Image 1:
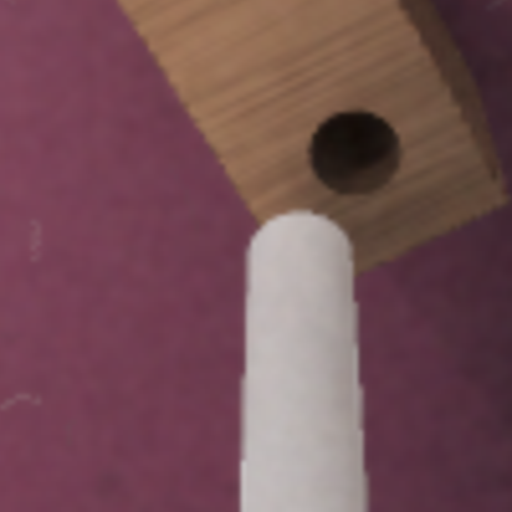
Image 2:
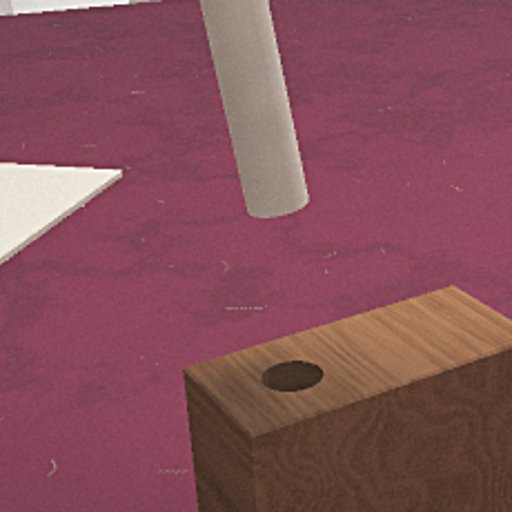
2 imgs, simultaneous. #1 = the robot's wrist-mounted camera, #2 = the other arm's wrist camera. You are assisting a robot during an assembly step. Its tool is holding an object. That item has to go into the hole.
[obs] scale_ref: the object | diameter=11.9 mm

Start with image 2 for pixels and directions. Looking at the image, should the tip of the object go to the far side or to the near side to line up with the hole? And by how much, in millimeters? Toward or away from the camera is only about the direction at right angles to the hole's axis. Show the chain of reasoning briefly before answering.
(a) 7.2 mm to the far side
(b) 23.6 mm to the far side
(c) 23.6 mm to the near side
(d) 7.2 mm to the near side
Image 2: tip at (278, 204), hole at (292, 375)
Image 1: tip at (300, 257), hole at (355, 153)
Let g be the gap along the axis, d the offset away from image 2's camera, and s the offset to the right in image 2
s ≈ -0.3 mm
In image 2 it looks 32.6 mm out along the axis: 0.88 g + 0.48 d = 32.6
In image 1 it looks -7.2 mm across the axis (right is positive): -1.0 d + 0.02 s = -7.2
Solving: g = 33.1 mm, d = 7.2 mm
Answer: d
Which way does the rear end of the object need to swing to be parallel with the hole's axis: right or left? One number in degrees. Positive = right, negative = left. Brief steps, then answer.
Tip at (278, 204)
30 mm back along its center line: (245, 55)
If it were straight, that would be at (266, 52)
The difference has a component of 21.3 px left
At about 5.49 px/mm, that's 21.3 / 5.49 = 3.9 mm
Its rear end leans asin(3.9 / 30) = 7° that way, so its tip points right
Answer: 7
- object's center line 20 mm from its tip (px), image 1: (301, 353)
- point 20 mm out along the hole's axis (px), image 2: (285, 283)
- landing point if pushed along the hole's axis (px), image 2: (289, 358)
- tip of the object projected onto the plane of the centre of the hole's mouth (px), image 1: (300, 158)
